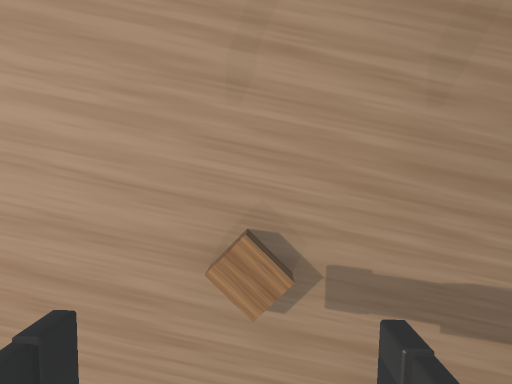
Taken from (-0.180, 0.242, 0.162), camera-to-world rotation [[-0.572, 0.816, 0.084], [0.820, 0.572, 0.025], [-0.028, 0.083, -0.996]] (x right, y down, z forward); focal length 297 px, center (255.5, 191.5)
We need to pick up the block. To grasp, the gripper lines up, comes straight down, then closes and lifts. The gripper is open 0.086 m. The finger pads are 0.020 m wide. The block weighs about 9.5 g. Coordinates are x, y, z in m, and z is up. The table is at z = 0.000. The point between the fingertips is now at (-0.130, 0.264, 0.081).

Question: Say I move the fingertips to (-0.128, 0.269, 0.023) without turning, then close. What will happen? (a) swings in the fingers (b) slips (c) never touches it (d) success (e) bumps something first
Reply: c

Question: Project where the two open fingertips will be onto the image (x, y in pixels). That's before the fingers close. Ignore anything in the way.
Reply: (160, 285) and (338, 289)

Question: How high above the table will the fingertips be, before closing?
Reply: 0.023 m
